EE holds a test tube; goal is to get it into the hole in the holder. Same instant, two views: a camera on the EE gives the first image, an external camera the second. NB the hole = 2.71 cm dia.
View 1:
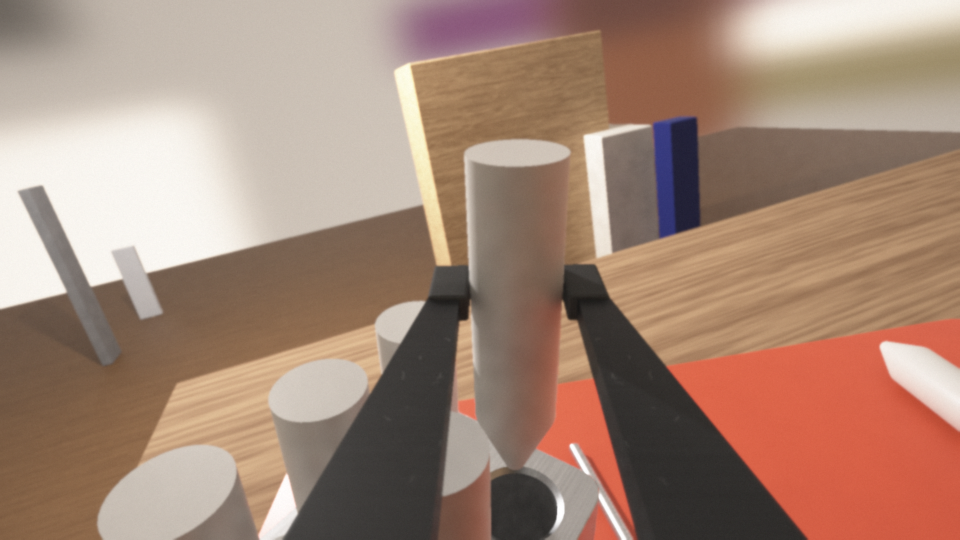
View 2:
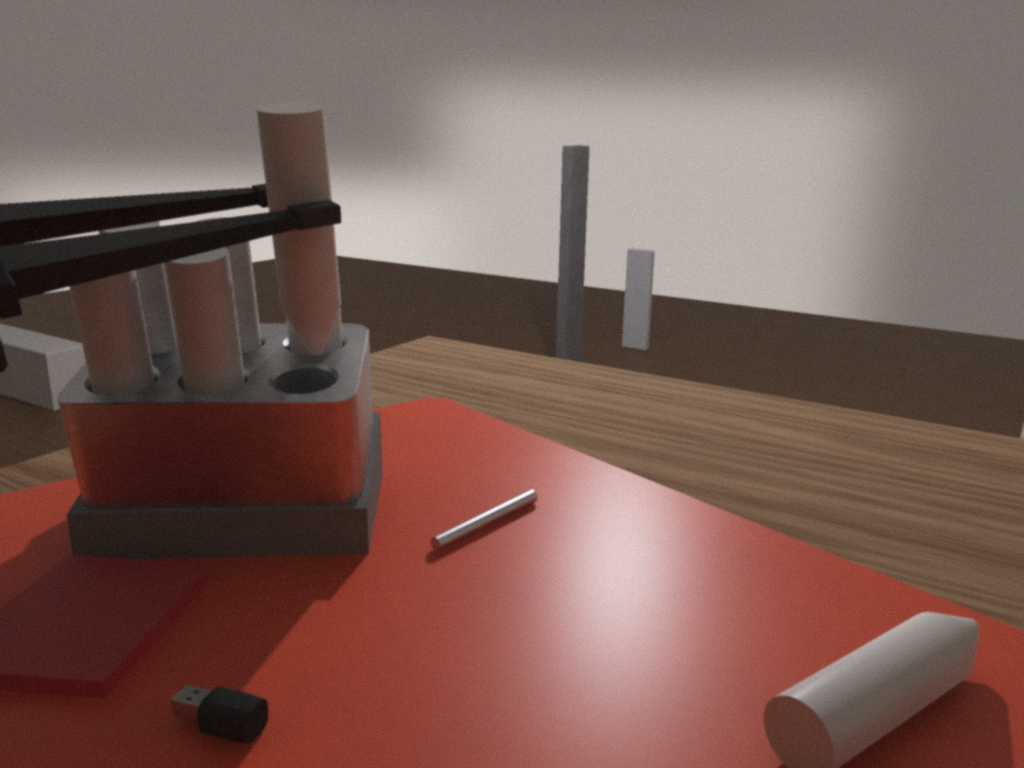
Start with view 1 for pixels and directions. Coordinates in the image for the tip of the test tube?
(515, 462)
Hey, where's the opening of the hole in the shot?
(517, 502)
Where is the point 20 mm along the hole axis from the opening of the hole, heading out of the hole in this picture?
(518, 458)
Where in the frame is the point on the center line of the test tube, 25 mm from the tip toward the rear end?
(515, 405)
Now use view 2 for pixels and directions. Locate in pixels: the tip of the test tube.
(315, 351)
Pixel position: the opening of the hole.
(304, 377)
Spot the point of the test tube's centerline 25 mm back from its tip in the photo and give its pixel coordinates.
(310, 299)
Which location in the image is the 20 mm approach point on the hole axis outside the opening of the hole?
(300, 337)
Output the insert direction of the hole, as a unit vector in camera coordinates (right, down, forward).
[-0.04, 0.89, 0.45]
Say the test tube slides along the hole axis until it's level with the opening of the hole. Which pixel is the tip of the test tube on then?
(317, 373)
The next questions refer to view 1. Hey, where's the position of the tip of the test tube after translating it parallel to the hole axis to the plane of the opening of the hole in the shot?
(514, 485)
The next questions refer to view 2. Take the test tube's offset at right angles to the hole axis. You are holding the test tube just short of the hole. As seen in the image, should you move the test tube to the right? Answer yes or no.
No
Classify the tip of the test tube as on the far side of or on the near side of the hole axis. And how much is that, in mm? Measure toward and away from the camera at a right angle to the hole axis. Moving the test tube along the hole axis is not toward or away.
3.2 mm to the far side
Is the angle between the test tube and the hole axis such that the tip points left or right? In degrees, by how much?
1° right
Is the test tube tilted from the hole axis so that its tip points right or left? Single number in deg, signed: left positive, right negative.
-1
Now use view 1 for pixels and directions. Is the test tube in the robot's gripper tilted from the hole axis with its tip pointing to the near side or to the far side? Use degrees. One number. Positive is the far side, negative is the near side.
+1
